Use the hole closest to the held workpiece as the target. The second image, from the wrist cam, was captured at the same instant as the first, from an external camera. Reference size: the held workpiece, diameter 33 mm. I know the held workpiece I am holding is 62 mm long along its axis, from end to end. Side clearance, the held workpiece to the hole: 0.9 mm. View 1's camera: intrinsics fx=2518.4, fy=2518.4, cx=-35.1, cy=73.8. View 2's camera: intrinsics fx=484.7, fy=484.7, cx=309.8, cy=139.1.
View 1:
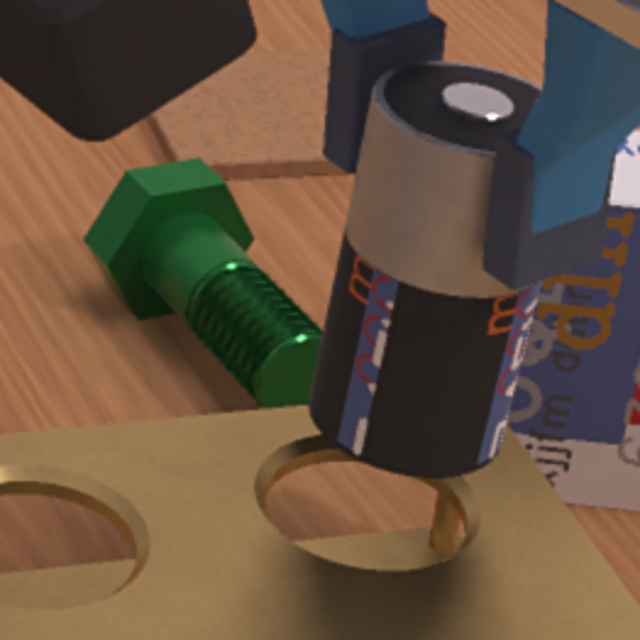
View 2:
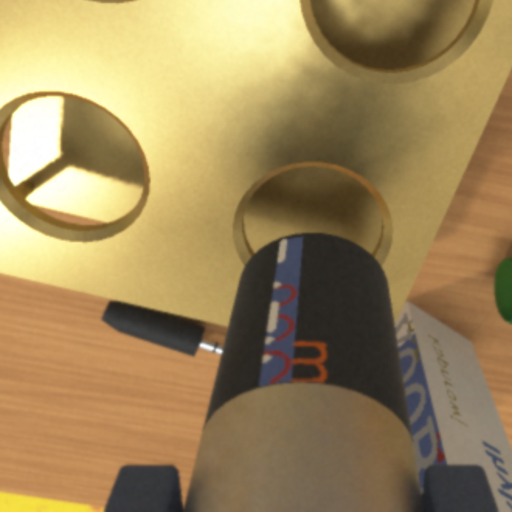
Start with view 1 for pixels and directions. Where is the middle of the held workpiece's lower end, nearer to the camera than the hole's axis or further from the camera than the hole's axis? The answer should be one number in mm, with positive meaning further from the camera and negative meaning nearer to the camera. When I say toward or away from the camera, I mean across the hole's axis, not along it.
4.4
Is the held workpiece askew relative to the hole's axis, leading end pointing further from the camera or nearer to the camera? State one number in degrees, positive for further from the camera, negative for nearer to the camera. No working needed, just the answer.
-1
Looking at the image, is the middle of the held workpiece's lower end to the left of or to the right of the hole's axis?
Right
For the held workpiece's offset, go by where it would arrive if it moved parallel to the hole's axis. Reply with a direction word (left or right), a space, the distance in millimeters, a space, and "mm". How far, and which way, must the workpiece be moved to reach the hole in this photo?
left 4.1 mm
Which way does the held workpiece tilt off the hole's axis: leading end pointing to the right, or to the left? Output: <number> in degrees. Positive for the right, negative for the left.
-3
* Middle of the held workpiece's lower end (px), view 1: [403, 422]
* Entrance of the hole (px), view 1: [367, 499]
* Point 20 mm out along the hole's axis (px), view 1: [382, 402]
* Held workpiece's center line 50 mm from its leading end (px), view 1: [462, 166]
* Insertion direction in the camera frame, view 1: [-0.05, 0.89, 0.46]
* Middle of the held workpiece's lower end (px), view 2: [313, 293]
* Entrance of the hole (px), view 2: [312, 234]
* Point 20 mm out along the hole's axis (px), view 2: [311, 289]
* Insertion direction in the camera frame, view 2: [0.02, -0.37, 0.93]
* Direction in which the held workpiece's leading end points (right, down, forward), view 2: [0.04, -0.42, 0.90]
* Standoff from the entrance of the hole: 13.9 mm
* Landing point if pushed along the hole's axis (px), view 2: [314, 255]
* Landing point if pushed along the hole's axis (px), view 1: [393, 488]
